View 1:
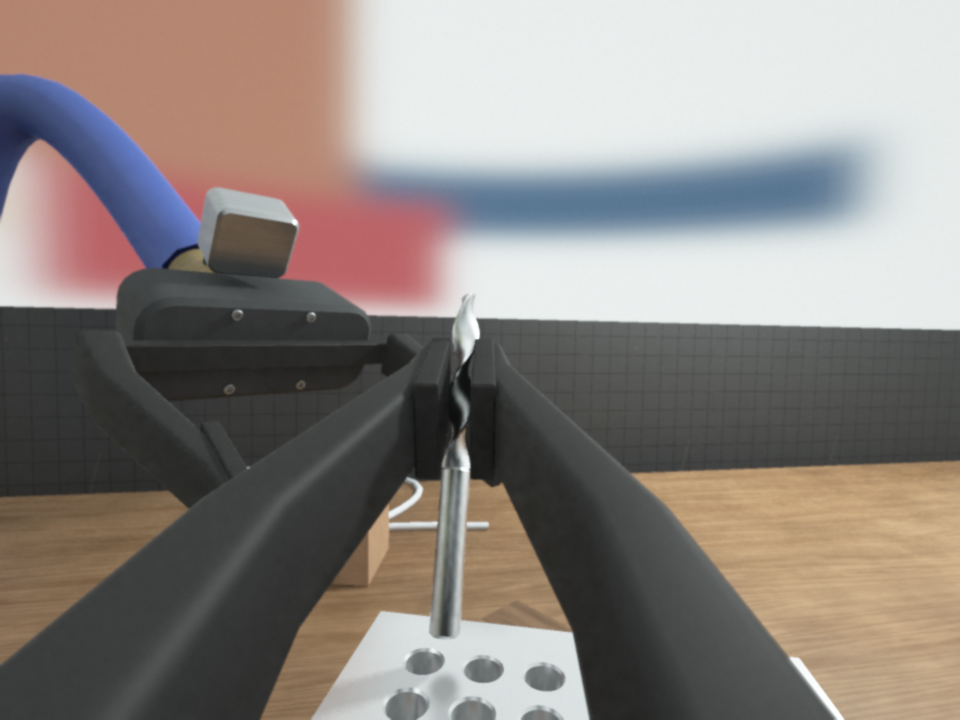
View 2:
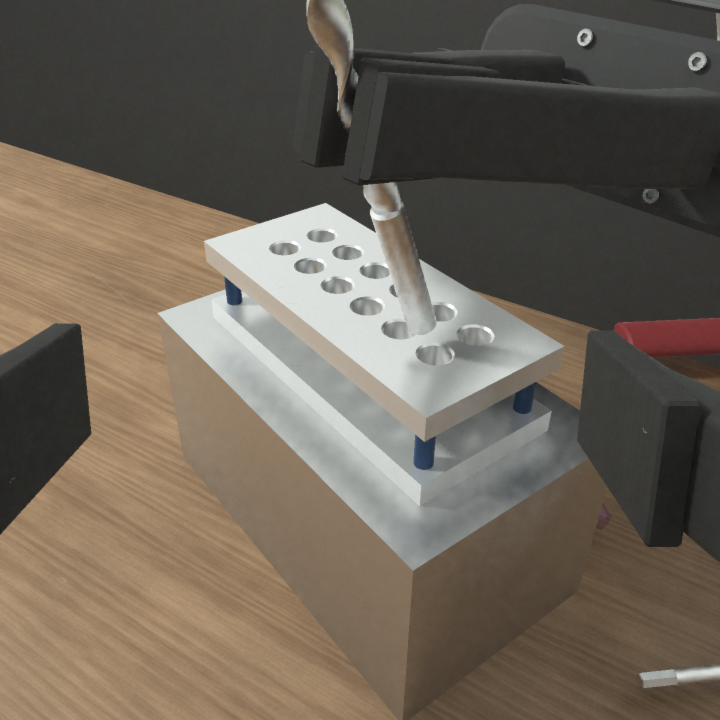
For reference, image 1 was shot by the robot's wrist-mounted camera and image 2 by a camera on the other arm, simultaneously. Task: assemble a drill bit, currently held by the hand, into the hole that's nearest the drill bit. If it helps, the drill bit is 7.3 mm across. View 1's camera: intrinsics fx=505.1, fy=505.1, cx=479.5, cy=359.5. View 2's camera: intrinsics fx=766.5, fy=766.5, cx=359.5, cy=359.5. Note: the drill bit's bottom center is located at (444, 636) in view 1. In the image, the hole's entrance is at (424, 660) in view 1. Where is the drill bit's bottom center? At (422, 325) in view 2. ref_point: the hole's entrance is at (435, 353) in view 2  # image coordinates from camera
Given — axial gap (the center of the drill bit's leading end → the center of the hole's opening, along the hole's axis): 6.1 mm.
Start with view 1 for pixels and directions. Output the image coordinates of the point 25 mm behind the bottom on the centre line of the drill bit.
(452, 522)

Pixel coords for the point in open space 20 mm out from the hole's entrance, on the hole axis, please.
(425, 576)

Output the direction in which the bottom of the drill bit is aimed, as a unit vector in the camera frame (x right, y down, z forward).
[-0.06, 0.96, -0.29]

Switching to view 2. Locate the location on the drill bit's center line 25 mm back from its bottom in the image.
(399, 251)

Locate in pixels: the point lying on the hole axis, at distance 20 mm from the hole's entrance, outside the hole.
(440, 283)

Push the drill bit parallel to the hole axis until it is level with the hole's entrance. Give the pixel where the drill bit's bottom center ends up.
(421, 346)

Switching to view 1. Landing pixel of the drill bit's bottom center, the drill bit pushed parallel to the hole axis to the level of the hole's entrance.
(443, 661)

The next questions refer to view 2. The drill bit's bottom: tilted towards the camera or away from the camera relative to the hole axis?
away

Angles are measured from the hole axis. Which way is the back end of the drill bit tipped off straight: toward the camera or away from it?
The back end is tipped toward the camera.

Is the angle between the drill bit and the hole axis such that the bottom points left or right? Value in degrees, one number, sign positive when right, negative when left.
14

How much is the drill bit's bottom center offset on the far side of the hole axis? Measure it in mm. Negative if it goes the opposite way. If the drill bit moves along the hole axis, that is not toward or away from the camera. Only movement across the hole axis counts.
3

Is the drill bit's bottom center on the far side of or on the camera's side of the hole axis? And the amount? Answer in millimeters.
3 mm to the far side
